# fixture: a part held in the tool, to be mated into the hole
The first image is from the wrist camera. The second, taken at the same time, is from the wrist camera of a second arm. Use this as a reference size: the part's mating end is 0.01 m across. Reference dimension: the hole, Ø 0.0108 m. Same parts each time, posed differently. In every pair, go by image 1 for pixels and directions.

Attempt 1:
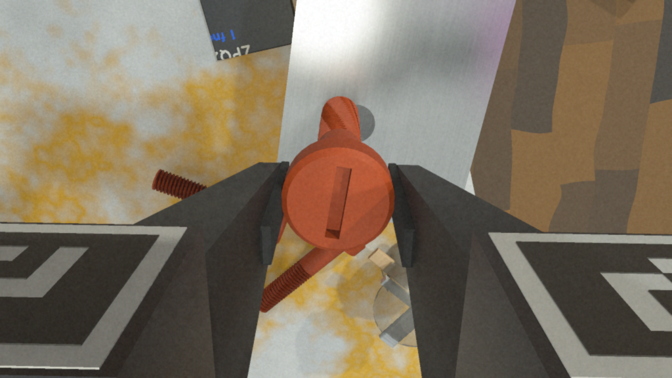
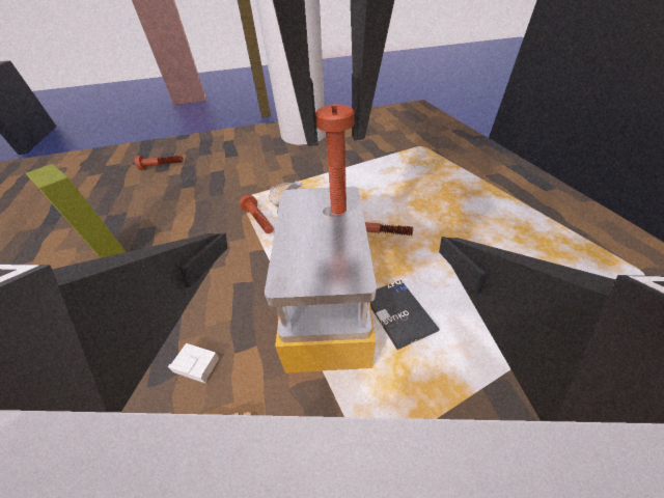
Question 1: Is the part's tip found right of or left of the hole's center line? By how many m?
Left, 0.0042 m

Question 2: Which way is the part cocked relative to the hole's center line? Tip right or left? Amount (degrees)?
Left, 1°

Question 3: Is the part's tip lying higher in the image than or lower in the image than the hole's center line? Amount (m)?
Higher, 0.0035 m
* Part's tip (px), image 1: [339, 113]
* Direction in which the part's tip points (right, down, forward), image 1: [0.01, -0.38, 0.92]

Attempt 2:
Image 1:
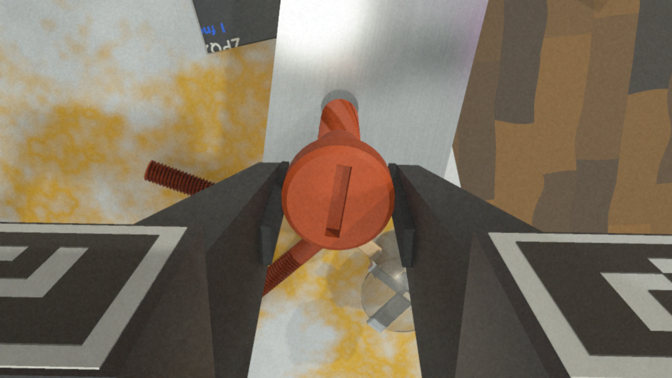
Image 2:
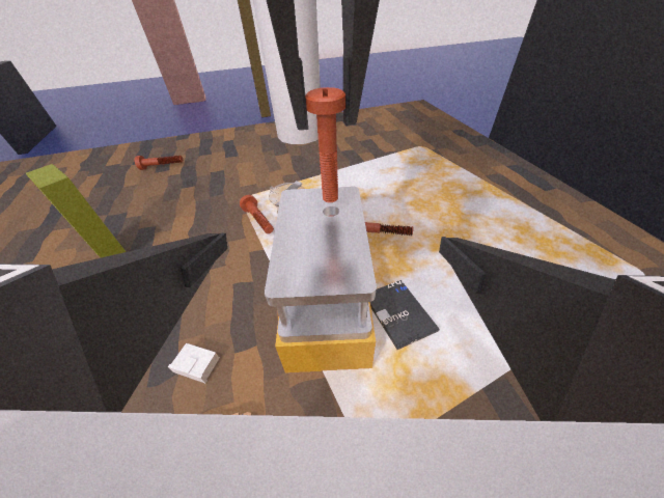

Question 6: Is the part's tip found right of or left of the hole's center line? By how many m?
0.0000 m

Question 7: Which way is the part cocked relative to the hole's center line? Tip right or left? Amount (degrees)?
0°

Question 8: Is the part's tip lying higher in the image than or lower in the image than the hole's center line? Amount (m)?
0.0000 m
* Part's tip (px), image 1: [339, 116]
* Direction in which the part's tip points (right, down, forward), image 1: [0.01, -0.37, 0.93]

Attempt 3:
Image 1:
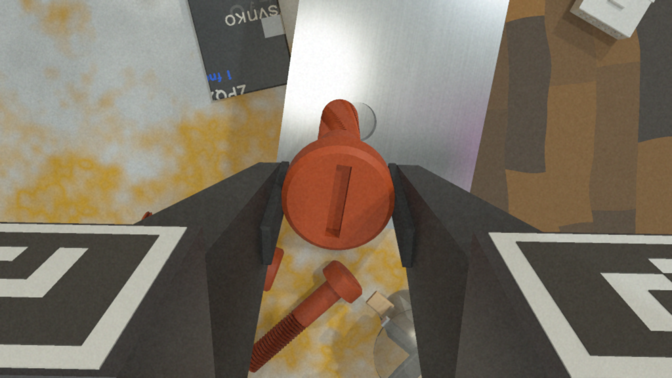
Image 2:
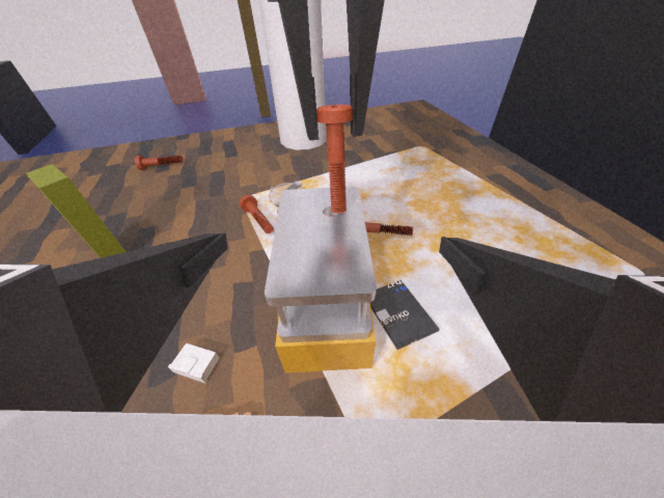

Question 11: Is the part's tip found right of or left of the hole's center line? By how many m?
Left, 0.0047 m

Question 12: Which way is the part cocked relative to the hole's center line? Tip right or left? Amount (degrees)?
Right, 1°

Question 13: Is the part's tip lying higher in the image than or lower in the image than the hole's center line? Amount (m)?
Higher, 0.0016 m
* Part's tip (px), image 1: [339, 116]
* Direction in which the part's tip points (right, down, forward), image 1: [0.01, -0.37, 0.93]

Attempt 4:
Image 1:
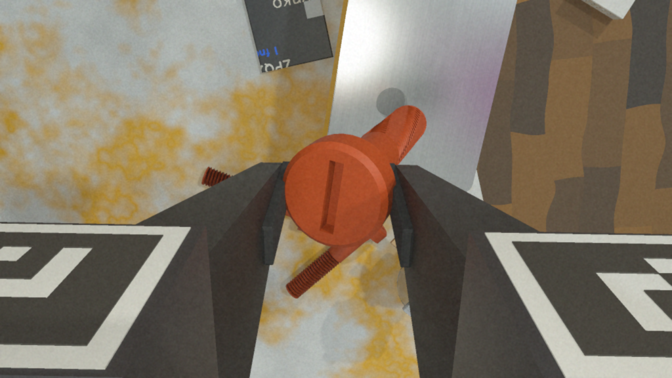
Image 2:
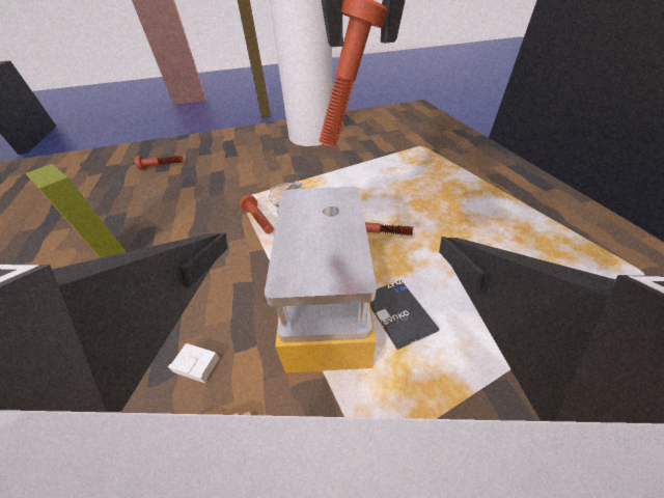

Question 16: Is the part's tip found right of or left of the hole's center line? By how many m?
Right, 0.0002 m

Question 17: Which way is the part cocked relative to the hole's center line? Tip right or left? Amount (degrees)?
Right, 20°

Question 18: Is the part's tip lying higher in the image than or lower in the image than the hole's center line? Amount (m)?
Higher, 0.0002 m
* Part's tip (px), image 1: [408, 122]
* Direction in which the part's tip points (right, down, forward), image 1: [0.34, -0.32, 0.88]

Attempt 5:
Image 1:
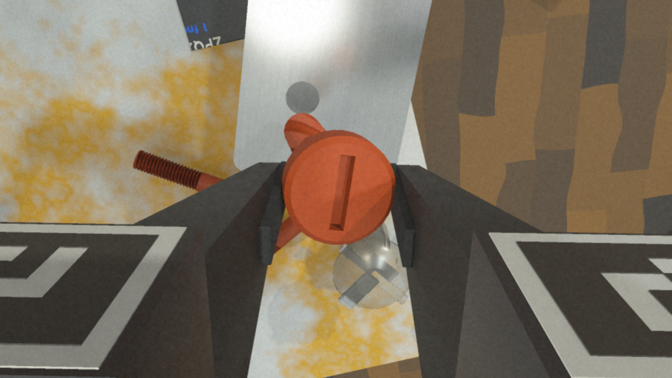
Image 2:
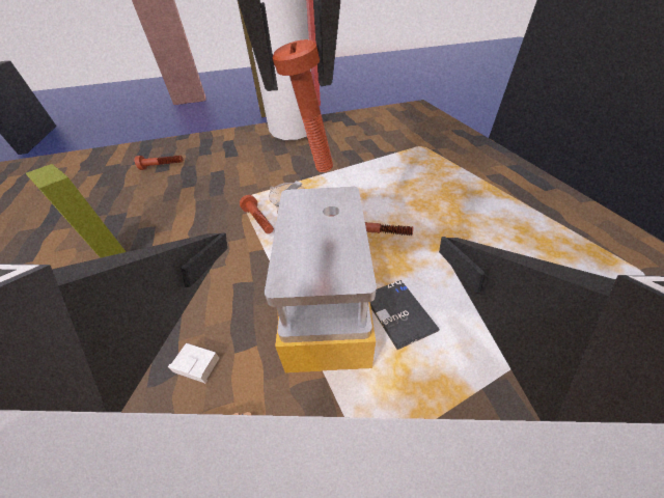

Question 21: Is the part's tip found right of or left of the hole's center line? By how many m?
Right, 0.0019 m

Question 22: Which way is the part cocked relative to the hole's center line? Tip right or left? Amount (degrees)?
Left, 11°

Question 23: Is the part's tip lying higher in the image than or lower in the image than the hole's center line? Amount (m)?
Lower, 0.0026 m
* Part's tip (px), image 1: [301, 130]
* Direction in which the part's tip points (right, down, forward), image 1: [-0.17, -0.28, 0.94]

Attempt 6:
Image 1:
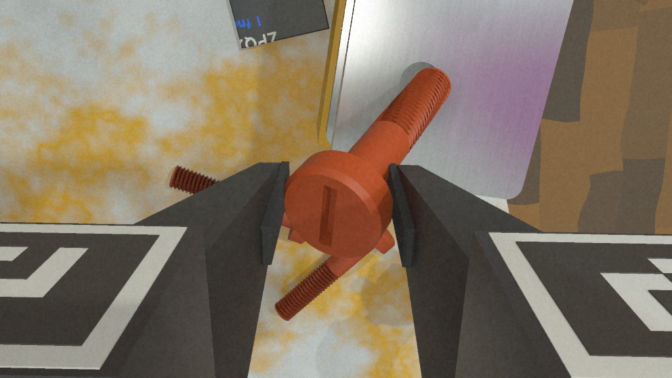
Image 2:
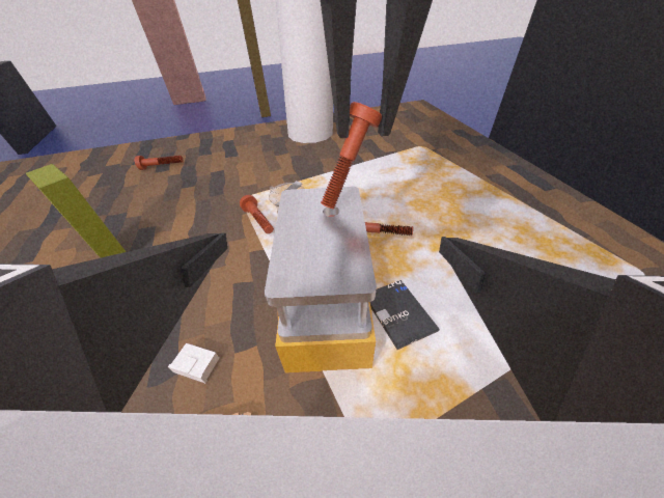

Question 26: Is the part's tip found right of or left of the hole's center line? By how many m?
Right, 0.0022 m

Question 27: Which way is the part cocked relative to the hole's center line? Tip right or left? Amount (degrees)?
Right, 28°

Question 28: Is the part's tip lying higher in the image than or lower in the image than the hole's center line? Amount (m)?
0.0000 m
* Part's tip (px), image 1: [432, 85]
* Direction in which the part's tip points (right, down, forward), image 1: [0.44, -0.52, 0.73]
